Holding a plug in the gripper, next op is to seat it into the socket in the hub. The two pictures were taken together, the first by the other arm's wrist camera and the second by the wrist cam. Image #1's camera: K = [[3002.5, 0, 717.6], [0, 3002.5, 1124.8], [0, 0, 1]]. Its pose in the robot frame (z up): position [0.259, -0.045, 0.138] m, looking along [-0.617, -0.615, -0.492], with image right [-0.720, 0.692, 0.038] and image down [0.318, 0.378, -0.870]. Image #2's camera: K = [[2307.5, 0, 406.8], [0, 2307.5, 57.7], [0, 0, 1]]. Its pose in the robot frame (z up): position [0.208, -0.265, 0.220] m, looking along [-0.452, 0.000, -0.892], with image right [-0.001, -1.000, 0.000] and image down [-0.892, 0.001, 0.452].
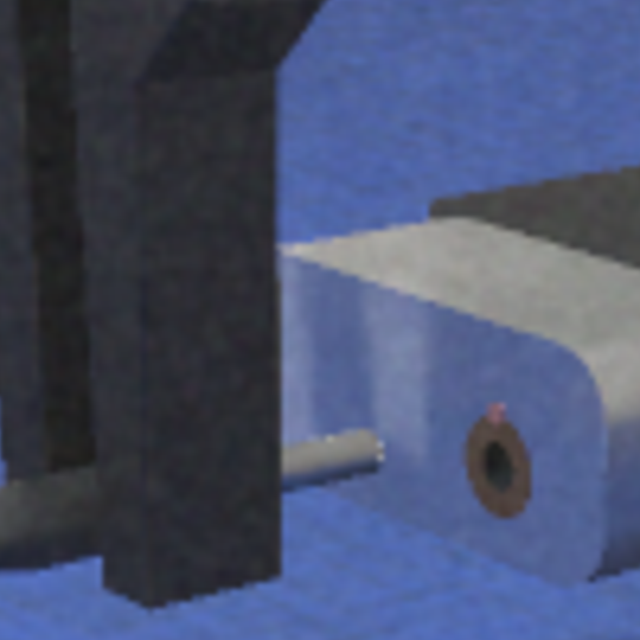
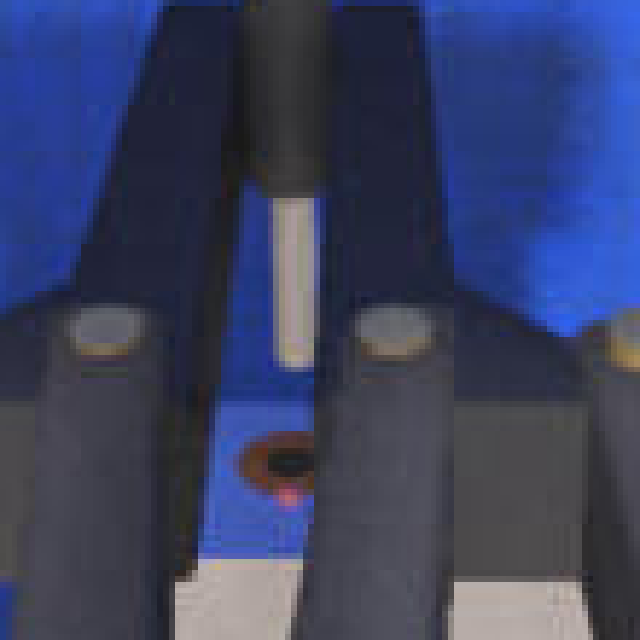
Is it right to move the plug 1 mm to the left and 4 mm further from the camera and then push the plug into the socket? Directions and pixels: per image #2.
Yes. It's already straight, so go ahead.
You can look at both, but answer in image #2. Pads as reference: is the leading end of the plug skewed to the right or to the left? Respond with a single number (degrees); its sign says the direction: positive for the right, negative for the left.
0
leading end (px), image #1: (373, 450)
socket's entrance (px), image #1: (498, 466)
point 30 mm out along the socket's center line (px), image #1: (233, 529)
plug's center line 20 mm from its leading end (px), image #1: (188, 490)
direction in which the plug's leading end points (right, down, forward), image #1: [0.72, -0.31, 0.62]
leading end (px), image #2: (296, 359)
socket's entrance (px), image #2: (290, 463)
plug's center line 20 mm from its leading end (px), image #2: (291, 155)
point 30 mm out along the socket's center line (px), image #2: (281, 171)
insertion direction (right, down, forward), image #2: [0.00, 0.89, 0.45]
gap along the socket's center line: 14 mm
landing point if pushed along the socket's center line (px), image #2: (300, 489)
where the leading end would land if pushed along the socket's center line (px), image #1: (491, 423)
